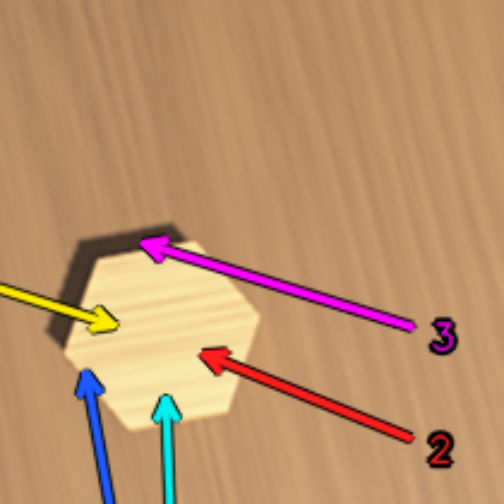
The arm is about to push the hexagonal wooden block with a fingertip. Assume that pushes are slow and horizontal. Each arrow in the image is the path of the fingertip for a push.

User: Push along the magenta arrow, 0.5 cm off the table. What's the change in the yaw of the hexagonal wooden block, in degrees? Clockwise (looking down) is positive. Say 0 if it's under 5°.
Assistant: -56
